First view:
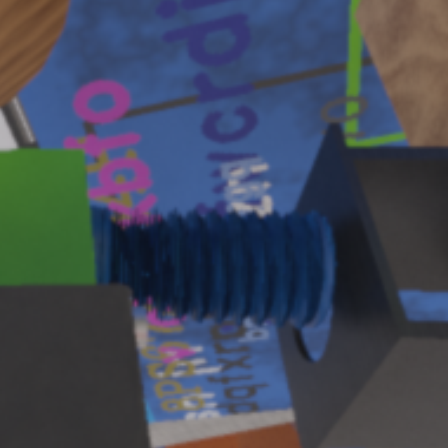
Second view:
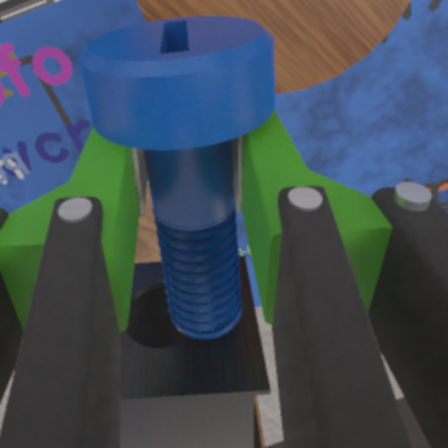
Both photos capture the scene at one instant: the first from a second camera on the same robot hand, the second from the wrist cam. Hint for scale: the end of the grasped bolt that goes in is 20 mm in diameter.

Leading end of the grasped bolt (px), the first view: (317, 270)
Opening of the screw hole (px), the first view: (308, 304)
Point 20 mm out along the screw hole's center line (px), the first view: (196, 303)
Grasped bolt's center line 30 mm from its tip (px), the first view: (133, 263)
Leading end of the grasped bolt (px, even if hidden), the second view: (205, 309)
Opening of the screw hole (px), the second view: (161, 313)
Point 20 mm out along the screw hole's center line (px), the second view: (153, 260)
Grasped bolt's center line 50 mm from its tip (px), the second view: (187, 146)
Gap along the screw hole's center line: 2.4 mm
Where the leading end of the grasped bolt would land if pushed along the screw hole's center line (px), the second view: (206, 315)
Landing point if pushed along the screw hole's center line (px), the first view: (332, 270)
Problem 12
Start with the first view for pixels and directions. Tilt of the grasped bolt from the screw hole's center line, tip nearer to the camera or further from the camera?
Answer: Nearer
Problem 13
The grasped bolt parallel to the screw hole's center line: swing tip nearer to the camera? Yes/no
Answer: No
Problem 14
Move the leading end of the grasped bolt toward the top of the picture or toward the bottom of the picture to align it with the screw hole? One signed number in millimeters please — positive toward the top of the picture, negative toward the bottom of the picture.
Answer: -5.9
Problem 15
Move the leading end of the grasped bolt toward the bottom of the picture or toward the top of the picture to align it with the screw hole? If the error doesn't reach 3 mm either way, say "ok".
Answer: Down
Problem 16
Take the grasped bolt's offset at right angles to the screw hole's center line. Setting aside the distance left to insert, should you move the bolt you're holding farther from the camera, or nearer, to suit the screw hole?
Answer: Farther
